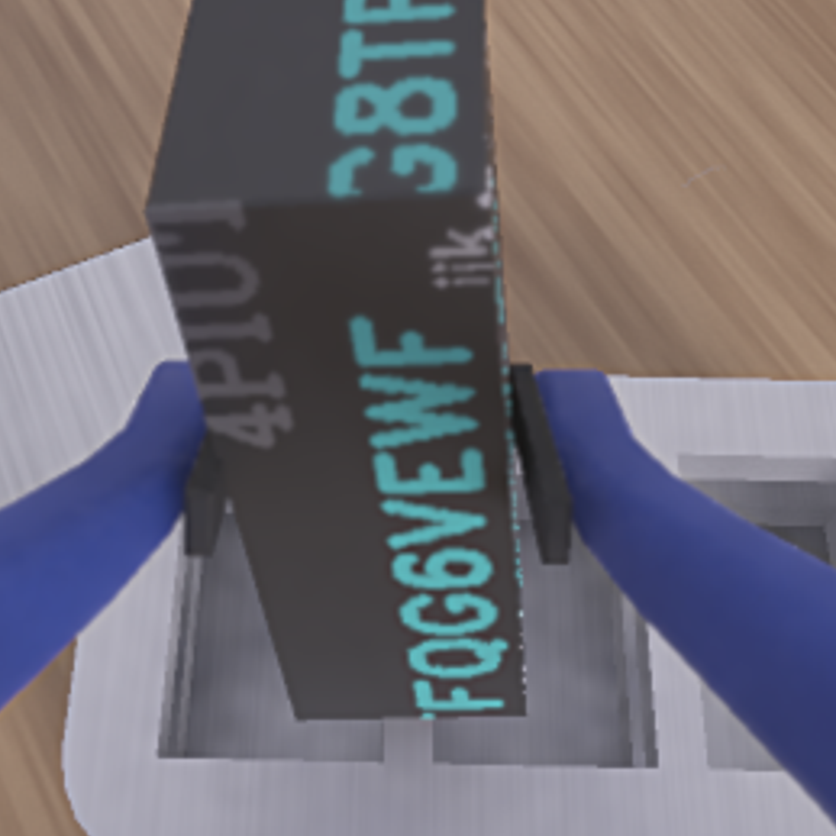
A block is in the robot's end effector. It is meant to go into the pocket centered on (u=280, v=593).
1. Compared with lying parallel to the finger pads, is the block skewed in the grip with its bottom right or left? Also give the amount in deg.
7° right
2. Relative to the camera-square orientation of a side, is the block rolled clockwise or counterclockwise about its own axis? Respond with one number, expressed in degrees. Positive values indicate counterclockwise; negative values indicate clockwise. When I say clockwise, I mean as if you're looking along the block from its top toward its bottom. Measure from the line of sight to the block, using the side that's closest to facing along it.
-9
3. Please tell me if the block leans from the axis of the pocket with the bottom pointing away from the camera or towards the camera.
towards
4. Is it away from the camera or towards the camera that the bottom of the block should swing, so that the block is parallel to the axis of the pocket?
away
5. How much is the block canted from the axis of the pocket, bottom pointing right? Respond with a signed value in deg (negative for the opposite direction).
6
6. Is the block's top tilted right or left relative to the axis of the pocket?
left
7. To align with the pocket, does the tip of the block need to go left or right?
left
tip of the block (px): [413, 567]
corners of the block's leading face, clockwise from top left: [318, 442], [514, 434], [527, 717], [296, 722]
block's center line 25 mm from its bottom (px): [390, 424]
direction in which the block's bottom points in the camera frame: [0.10, 0.74, 0.67]
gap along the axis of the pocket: 6.4 mm
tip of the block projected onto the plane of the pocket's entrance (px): [411, 586]
